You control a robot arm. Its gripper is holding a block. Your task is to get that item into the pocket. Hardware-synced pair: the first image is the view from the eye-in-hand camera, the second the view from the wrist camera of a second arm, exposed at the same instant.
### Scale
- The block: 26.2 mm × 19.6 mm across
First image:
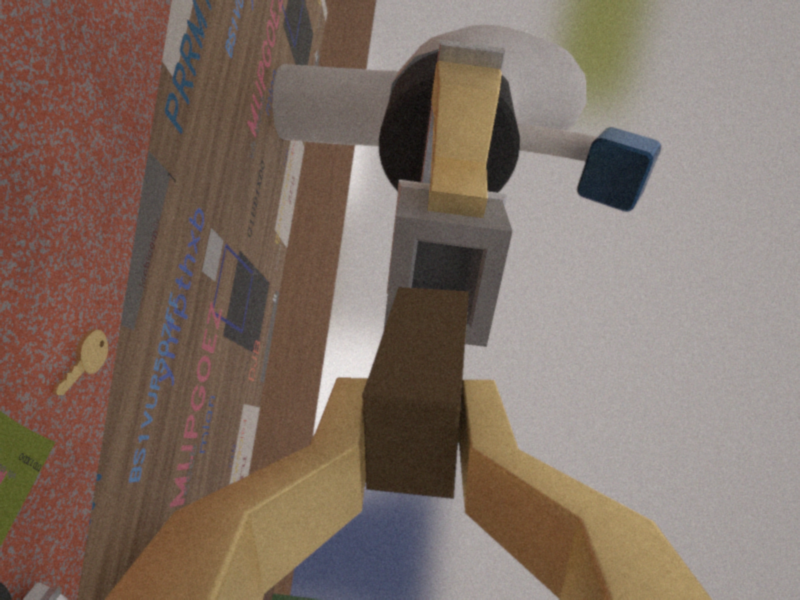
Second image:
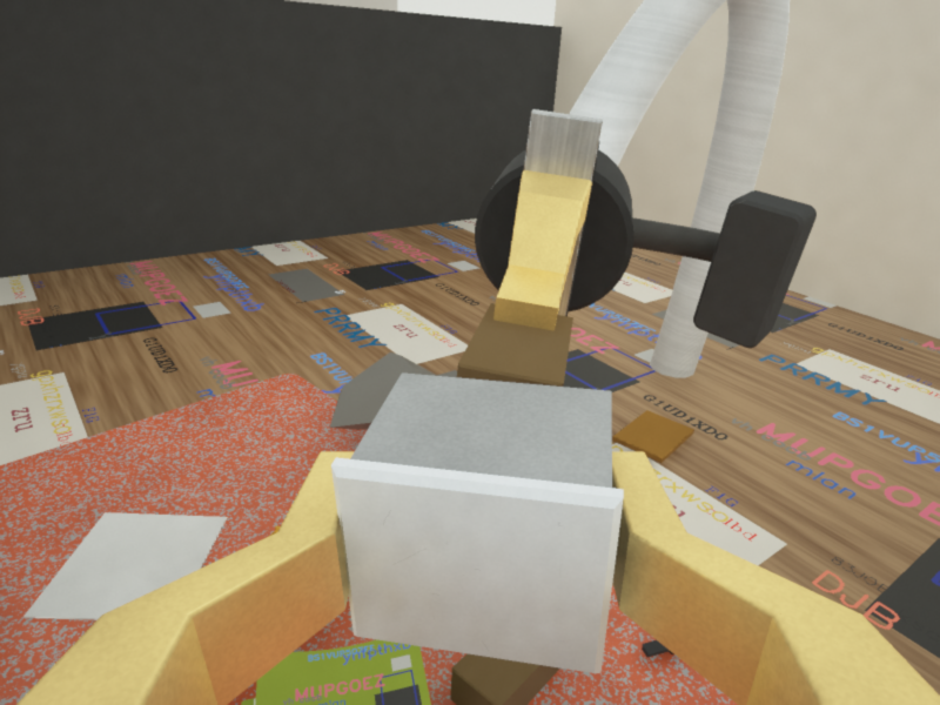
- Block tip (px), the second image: (504, 409)

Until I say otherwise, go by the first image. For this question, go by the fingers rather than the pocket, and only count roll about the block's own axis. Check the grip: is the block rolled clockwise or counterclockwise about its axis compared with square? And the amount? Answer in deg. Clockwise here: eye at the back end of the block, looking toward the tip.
0°
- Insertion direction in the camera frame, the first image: [0.05, -0.47, 0.88]
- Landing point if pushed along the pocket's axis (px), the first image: (433, 292)

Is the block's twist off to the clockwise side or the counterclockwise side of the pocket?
counterclockwise

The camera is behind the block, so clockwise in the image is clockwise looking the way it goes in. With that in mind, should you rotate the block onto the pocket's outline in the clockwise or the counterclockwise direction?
Rotate it in the clockwise direction.
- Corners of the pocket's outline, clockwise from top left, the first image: (417, 242), (483, 250), (468, 325), (407, 317)
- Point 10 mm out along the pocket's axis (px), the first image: (444, 299)
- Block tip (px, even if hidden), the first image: (432, 328)
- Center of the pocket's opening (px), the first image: (444, 285)

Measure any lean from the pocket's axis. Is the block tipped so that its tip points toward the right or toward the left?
Its tip points toward the right.

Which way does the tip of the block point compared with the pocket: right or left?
Right
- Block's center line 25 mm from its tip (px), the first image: (422, 379)
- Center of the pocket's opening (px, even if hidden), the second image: (502, 454)
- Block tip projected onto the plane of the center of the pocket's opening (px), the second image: (489, 465)

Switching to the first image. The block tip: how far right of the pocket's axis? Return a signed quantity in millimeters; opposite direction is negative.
-3.6

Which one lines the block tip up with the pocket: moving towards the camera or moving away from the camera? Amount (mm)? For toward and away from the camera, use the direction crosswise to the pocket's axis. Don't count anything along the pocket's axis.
2.5 mm towards

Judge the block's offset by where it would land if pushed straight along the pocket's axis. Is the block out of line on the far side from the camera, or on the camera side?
On the far side from the camera, 2.5 mm.
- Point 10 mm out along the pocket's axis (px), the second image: (509, 429)
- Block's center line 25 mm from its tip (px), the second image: (517, 369)

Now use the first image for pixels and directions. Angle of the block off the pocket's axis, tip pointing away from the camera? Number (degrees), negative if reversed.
1

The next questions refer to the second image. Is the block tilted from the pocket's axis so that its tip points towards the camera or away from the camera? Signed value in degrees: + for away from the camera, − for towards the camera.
-5
